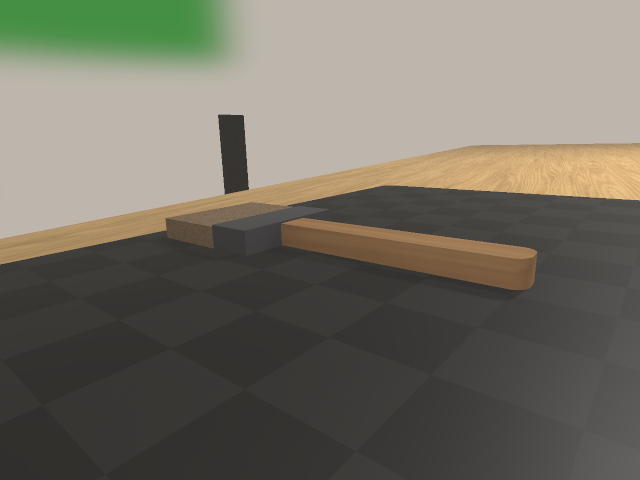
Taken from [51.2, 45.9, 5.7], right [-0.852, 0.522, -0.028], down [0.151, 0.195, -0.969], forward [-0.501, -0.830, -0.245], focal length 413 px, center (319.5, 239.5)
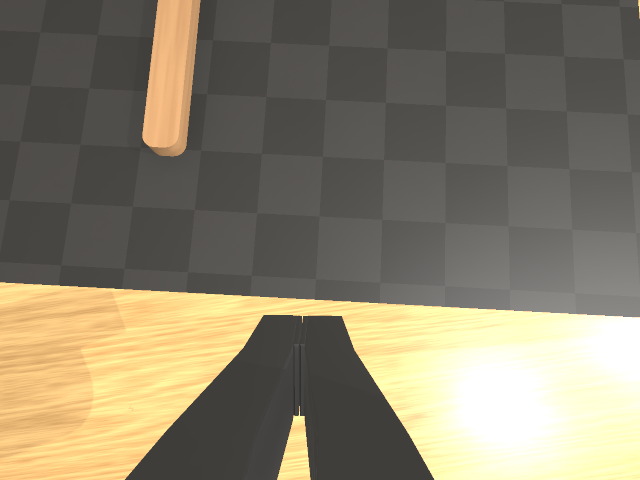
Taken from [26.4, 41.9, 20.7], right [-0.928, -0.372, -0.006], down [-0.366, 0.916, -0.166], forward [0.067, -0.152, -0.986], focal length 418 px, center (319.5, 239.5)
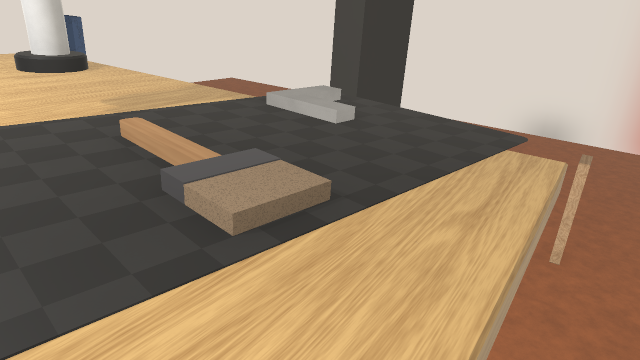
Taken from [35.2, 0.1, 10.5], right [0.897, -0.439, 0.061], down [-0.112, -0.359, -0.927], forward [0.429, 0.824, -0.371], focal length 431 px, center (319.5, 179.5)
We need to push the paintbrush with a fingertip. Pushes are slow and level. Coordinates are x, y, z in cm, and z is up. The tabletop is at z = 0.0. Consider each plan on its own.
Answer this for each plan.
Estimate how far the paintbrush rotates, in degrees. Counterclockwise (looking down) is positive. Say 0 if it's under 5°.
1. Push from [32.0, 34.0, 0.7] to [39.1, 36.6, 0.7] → -16
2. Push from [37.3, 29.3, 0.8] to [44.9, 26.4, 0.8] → -48
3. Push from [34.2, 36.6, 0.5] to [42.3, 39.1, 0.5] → -25
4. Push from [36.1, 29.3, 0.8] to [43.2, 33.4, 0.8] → -36
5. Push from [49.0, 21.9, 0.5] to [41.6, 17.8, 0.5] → -32
